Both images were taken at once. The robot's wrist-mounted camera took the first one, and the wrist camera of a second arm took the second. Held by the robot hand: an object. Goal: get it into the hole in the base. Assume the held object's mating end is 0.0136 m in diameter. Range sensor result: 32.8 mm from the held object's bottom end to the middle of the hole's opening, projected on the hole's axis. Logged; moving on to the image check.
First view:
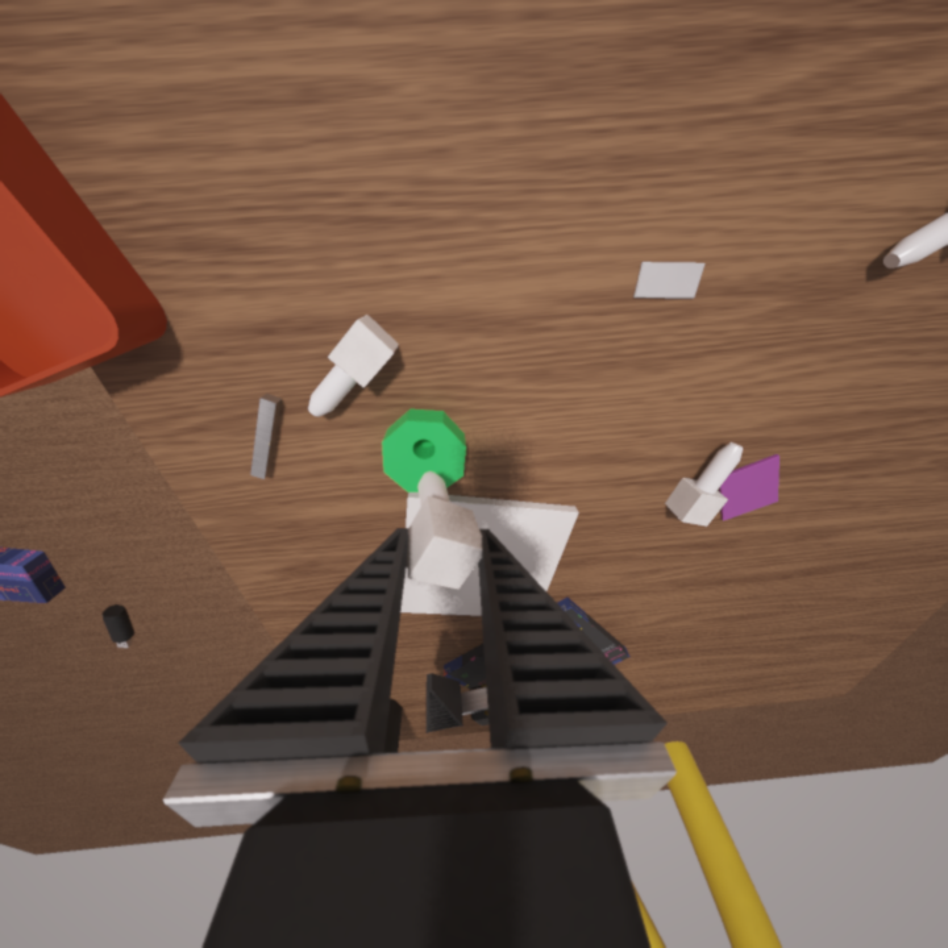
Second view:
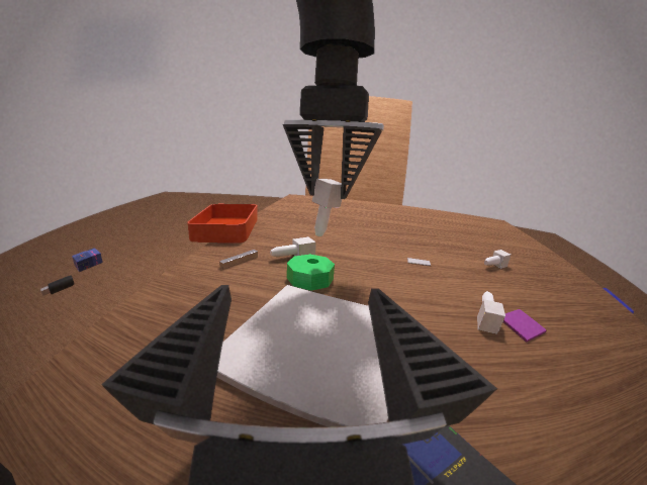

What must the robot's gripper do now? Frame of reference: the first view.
Tilt the object's rear end 9° to the left, pivoting on its tip. Move the object 5.3 mm to the left and 1.0 mm away from the viewer. Then guide it straight in.
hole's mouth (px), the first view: [424, 449]
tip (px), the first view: [429, 477]
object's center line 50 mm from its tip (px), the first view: [443, 543]
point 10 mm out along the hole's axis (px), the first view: [422, 457]
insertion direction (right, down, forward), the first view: [-0.06, -0.52, 0.85]
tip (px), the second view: [318, 235]
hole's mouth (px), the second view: [312, 261]
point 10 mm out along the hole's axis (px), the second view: [313, 253]
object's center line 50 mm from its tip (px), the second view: [328, 192]
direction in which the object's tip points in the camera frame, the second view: [-0.22, 0.90, 0.38]
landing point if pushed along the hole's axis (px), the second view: [317, 261]
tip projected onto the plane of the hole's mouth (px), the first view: [432, 449]
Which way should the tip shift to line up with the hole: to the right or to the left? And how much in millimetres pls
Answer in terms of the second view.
left, 5.3 mm
